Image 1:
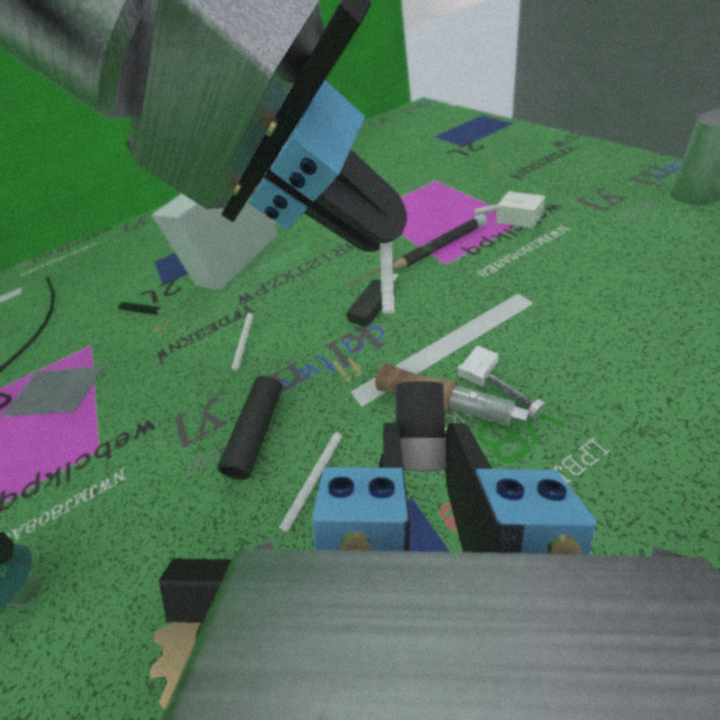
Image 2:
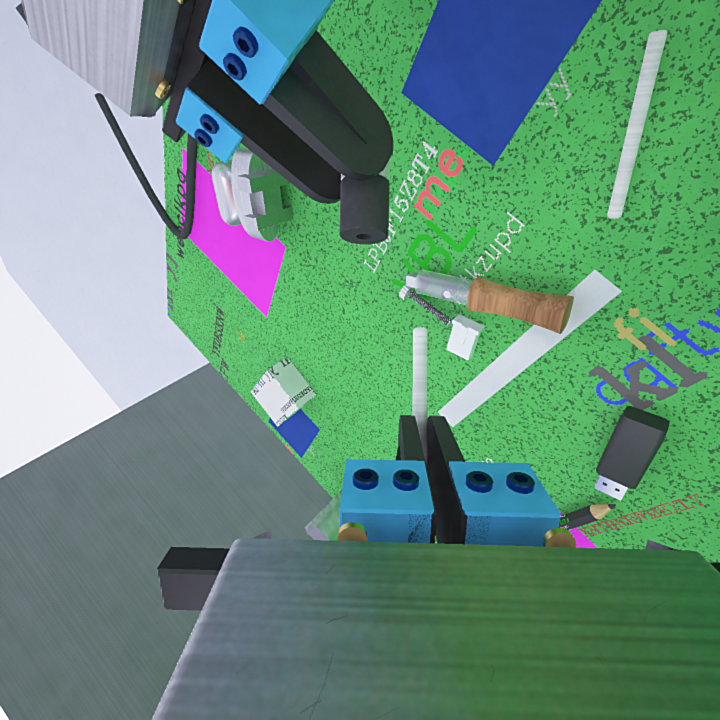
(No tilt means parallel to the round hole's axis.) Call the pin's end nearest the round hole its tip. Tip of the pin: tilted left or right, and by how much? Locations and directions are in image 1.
Right by 2°

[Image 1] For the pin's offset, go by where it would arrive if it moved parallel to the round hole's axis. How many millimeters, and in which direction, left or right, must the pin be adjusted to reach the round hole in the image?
10.1 mm, right

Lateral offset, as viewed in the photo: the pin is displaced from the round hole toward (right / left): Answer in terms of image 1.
Left

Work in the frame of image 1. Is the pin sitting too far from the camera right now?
Yes

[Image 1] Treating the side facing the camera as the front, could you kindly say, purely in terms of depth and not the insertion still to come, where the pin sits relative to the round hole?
Behind it
